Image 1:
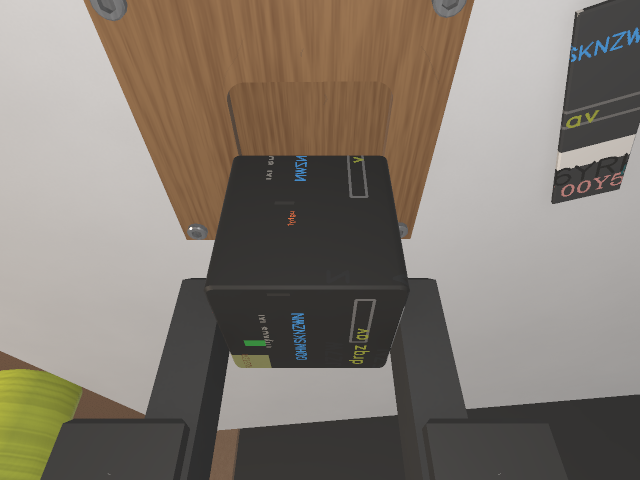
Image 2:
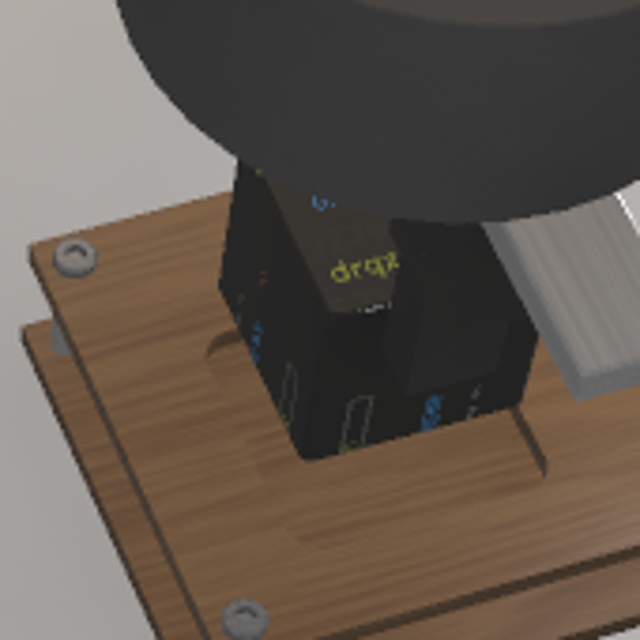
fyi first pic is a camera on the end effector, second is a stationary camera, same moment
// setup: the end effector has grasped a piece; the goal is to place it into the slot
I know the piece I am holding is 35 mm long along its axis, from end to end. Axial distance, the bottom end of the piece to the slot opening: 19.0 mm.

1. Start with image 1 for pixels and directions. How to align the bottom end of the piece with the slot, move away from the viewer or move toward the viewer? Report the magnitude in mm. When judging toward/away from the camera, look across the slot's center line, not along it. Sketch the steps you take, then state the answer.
Image 1: leading end at [311, 209], slot at [311, 152]
Image 2: leading end at [368, 343], slot at [375, 410]
Let g be the gap along the axis, d the offset away from image 1's camera, and s the offset to the right in image 1
s ≈ 0.3 mm
In image 1 it looks 14.4 mm out along the axis: 0.61 g + 0.79 d = 14.4
In image 2 it looks 9.6 mm out along the axis: 0.59 g - 0.41 d - 0.7 s = 9.6
Solving: g = 19.1 mm, d = 3.5 mm
Answer: 3.5 mm toward
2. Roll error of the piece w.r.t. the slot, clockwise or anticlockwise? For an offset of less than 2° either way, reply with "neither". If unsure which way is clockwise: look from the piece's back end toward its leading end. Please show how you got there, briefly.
Across its leading end, its midline runs from [245, 209] to [376, 209]
Matched to the slot, that would run from [245, 209] to [377, 208]
So it's rolled about 1° clockwise
Answer: neither
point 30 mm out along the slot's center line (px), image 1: [309, 231]
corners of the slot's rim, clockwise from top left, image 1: [223, 82], [395, 81], [377, 204], [249, 205]
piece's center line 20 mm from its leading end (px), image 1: [310, 272]
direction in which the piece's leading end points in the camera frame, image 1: [0.00, -0.77, 0.64]
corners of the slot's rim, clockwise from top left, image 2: [195, 339], [447, 271], [559, 483], [299, 557]
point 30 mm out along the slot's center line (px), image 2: [400, 290]
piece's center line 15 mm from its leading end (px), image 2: [381, 281]
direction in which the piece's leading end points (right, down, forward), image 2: [-0.01, 0.55, 0.84]
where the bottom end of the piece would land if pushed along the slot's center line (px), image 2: [353, 417]
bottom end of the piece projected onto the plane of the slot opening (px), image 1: [312, 162]
